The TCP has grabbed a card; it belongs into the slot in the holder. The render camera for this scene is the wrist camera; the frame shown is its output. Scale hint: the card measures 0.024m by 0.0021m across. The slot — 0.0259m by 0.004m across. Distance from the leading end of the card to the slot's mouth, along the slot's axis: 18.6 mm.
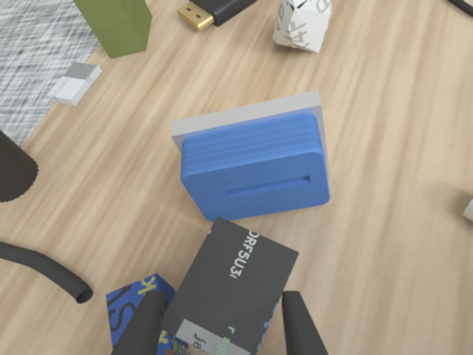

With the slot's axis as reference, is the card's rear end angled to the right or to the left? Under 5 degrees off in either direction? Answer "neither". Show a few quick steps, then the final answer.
Leading end at (257, 234)
30 mm back along its center line: (205, 342)
If it were straight, that would be at (267, 353)
The difference has a component of 62.0 px to the left
At about 4.27 px/mm, that's 62.0 / 4.27 = 14.5 mm
Its rear end leans asin(14.5 / 30) = 29° that way, so its leading end points to the right
Final answer: Left

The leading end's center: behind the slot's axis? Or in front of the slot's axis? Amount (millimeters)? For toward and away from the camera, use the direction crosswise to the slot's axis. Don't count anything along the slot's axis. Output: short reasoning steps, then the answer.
Leading end at (257, 234), slot at (267, 186)
Gap along the axis ≈ 18.6 mm
Pushed straight in, it lands at (253, 178)
Its miss has a component of 9.8 px toward the viewer
Scale that way ≈ 1.87 px/mm
Offset = 9.8 / 1.87 = 5.2 mm
Final answer: In front, 5.2 mm

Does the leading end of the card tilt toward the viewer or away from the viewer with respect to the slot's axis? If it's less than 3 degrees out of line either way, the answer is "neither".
Toward

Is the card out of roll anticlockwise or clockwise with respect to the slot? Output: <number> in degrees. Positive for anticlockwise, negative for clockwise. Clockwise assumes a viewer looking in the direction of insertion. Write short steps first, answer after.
Across its leading end, its midline runs from (218, 217) to (299, 253)
Matched to the slot, that would run from (219, 221) to (299, 249)
So it's rolled about 15° clockwise
Final answer: -15

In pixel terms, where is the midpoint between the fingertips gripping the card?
(223, 297)

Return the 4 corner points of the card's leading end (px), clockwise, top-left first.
(217, 215), (299, 252), (298, 254), (218, 218)

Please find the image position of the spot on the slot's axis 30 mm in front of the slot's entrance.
(277, 281)

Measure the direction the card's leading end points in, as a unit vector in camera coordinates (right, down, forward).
[0.44, -0.80, 0.42]

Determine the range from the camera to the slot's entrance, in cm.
12.6 cm
